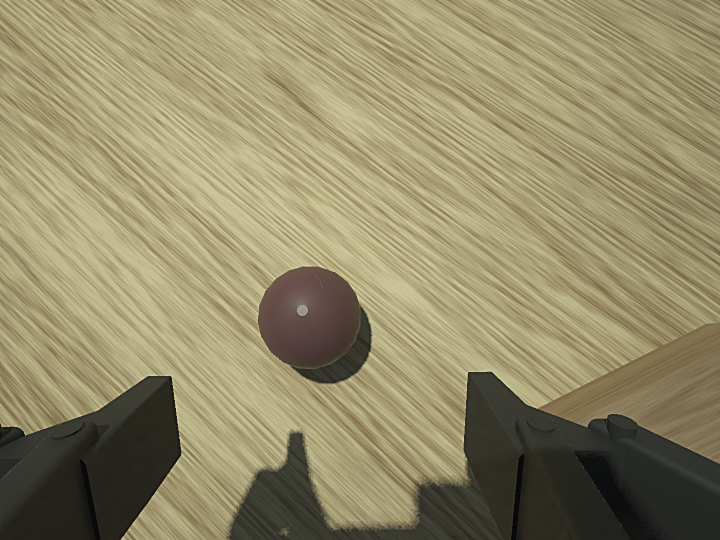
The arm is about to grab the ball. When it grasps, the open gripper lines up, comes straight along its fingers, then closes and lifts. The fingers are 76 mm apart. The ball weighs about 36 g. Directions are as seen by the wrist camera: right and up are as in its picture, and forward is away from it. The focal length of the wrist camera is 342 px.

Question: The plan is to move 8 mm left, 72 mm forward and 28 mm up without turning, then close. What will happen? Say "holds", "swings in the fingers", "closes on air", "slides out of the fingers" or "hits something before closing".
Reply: holds
